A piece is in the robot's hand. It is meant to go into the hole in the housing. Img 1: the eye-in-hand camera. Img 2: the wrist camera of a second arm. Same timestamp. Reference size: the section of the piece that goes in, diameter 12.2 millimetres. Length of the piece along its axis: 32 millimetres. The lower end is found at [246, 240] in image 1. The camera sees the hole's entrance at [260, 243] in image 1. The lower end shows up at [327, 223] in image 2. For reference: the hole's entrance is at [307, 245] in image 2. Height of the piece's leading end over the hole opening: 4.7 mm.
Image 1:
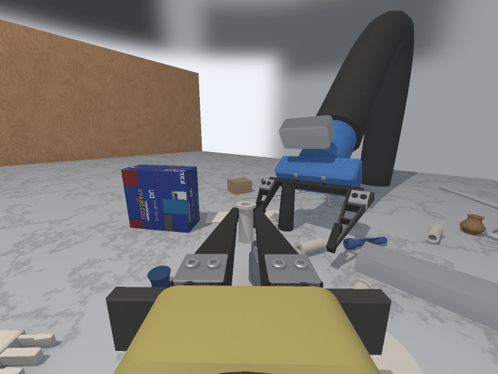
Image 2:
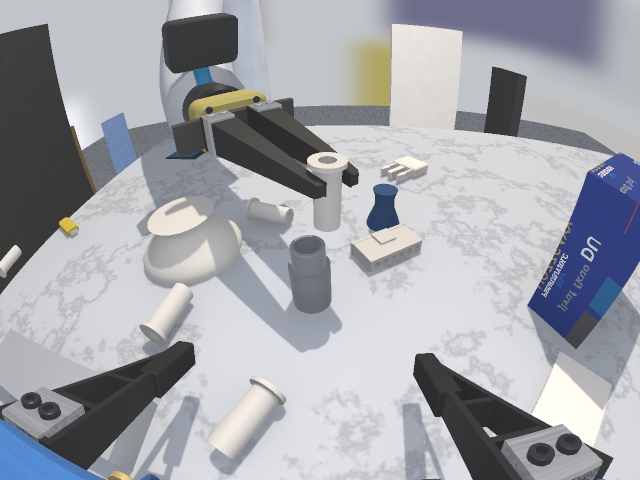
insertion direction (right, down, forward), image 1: [-0.01, 0.96, 0.27]
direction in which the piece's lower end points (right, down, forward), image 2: [0.01, 0.77, 0.63]
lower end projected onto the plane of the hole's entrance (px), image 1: [246, 244]
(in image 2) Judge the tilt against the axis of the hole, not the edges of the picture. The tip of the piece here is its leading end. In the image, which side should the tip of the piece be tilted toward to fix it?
Right
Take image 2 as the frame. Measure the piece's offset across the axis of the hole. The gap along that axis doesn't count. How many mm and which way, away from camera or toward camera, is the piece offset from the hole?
8.7 mm away from the camera.
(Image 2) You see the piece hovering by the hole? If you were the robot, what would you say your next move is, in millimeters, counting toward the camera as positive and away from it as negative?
+8.7 mm
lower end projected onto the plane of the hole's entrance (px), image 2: [327, 232]
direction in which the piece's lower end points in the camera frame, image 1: [0.01, 0.98, 0.22]
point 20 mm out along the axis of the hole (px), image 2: [303, 206]
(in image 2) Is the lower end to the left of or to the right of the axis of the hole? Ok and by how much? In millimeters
right, 9.5 mm
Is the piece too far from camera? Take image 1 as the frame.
No
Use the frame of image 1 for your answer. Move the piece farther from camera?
Yes
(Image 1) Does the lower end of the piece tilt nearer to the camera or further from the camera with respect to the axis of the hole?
nearer
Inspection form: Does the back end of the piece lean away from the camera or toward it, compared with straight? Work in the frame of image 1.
The back end leans 3° away from the camera.
